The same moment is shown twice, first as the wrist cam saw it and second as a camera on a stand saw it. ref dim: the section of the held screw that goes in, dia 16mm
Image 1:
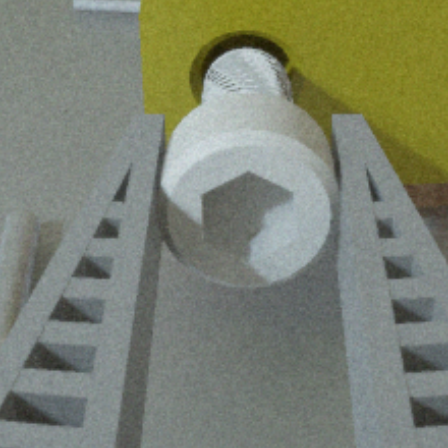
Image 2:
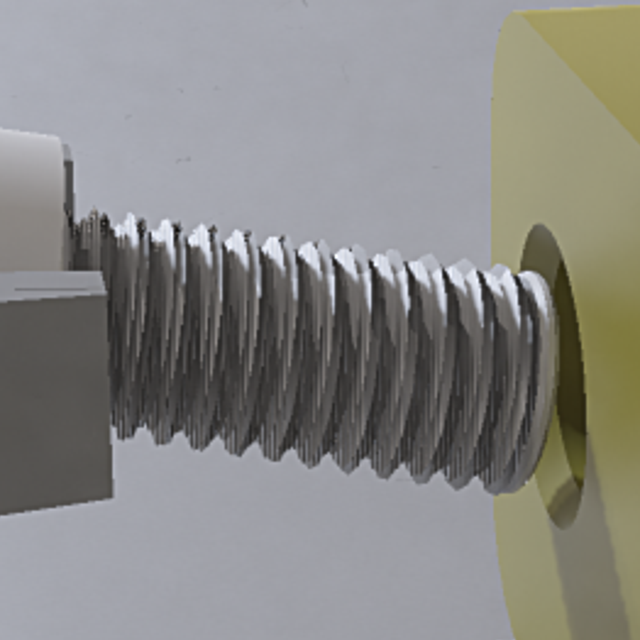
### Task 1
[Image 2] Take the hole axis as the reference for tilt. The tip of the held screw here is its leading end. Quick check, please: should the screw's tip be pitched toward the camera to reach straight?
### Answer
Yes
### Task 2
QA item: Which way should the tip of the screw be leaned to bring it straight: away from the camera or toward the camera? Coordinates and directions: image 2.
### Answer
The tip should be leaned 5° toward the camera.
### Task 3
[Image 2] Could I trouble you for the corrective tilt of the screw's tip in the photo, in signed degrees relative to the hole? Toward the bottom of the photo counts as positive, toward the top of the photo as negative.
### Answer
-11°
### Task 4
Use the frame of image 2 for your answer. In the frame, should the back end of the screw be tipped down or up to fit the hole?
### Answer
down
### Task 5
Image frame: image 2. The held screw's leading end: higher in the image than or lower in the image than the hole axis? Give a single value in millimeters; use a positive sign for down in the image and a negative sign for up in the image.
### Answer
0.5
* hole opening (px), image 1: (246, 80)
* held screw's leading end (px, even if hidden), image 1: (246, 86)
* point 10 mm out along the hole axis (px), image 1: (246, 110)
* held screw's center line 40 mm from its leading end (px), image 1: (248, 186)
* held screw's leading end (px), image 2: (526, 383)
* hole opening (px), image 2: (550, 375)
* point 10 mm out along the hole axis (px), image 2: (402, 382)
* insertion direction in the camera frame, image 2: [1.00, -0.05, -0.07]
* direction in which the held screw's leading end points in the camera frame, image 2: [0.99, 0.14, -0.01]
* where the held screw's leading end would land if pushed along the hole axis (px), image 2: (550, 382)
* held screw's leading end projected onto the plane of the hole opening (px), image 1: (246, 82)
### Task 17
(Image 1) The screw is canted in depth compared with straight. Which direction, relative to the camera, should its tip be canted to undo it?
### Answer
Toward the camera
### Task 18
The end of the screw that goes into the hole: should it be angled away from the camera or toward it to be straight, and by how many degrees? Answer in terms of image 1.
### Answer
Toward the camera, 12°
